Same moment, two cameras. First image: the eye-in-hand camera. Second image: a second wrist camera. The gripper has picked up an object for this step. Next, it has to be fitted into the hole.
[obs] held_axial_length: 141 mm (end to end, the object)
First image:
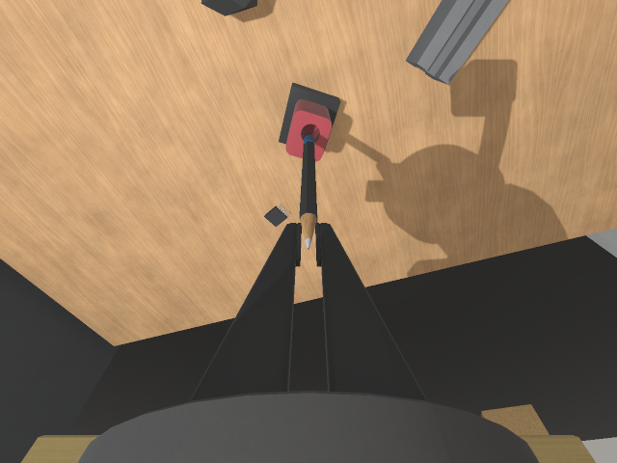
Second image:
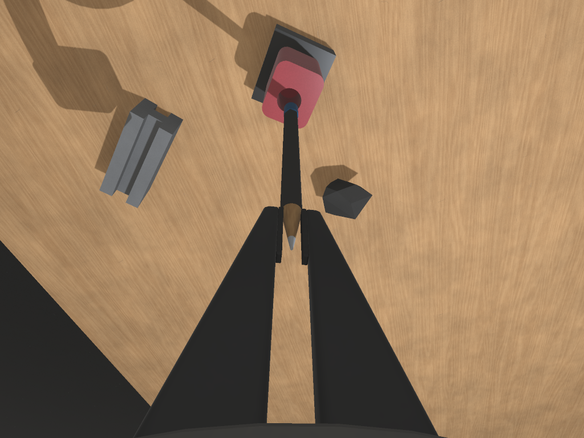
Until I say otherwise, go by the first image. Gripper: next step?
It's lined up and straight, so slide it straight in.
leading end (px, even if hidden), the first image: x=309, y=140
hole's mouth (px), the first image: x=310, y=134
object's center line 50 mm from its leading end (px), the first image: x=308, y=163
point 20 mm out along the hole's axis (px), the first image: x=310, y=141
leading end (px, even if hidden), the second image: x=291, y=108
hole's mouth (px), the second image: x=289, y=100
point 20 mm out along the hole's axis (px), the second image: x=288, y=110
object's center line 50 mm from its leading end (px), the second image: x=291, y=138
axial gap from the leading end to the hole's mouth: 17.4 mm
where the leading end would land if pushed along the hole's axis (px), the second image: x=291, y=100
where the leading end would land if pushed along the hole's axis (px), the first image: x=308, y=134
